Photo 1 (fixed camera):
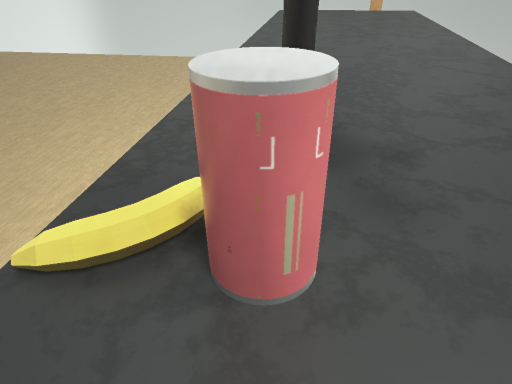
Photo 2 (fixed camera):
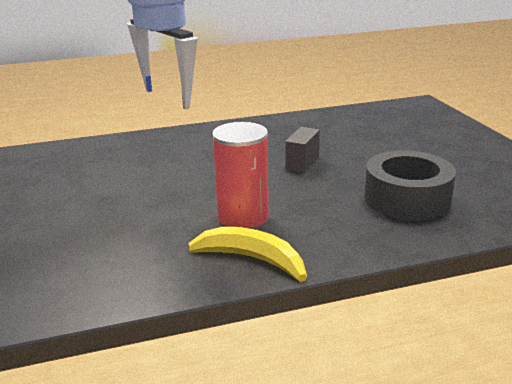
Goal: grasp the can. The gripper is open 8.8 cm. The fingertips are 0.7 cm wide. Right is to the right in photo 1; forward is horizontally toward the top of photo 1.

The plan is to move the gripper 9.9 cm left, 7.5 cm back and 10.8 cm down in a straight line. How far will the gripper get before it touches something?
About 4.3 cm
